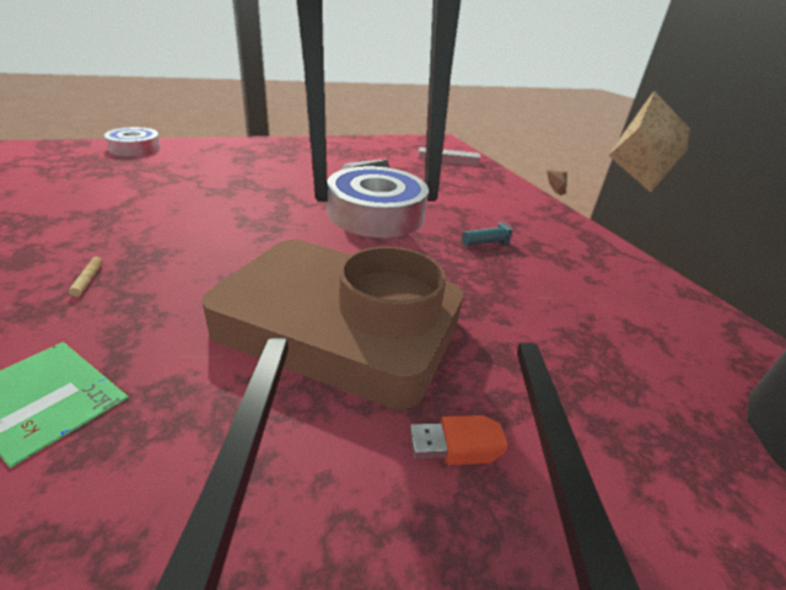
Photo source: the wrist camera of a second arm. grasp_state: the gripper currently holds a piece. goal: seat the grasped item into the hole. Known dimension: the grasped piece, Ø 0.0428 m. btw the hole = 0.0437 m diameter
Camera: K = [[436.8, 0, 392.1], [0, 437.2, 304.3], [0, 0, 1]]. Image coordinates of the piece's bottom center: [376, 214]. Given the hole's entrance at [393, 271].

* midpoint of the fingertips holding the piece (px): [377, 201]
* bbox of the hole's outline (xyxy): [343, 248, 442, 300]
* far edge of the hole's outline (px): [394, 248]
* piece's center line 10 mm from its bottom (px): [377, 192]
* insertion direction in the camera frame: [-0.08, 0.81, 0.58]
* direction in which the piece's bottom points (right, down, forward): [-0.09, 0.79, 0.60]
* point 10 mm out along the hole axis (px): [395, 251]
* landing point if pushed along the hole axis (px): [373, 254]
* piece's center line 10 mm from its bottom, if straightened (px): [377, 192]

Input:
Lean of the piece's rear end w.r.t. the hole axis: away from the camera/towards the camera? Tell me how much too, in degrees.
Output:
towards, 1.6°

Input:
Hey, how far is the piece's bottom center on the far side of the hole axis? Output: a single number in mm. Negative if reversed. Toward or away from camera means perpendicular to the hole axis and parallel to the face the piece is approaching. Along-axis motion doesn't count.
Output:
13.8

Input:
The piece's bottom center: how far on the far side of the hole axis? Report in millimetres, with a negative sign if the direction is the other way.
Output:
13.8
